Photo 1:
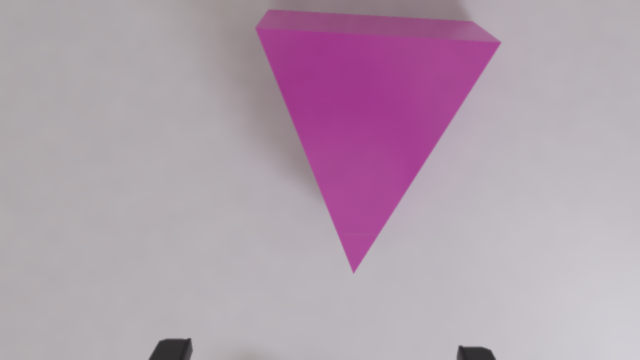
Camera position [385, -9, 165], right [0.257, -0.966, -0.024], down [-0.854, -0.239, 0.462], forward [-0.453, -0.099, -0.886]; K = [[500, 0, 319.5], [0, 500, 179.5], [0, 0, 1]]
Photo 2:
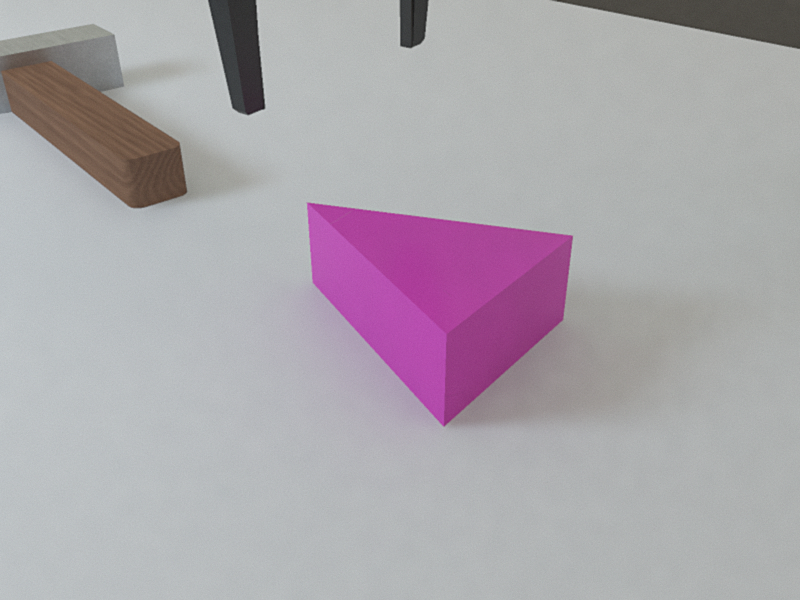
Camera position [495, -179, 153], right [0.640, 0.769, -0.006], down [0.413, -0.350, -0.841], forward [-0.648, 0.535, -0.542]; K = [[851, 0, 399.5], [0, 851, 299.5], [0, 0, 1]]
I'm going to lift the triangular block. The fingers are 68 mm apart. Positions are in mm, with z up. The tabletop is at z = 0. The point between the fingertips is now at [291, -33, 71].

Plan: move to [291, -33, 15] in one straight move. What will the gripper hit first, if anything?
Nothing
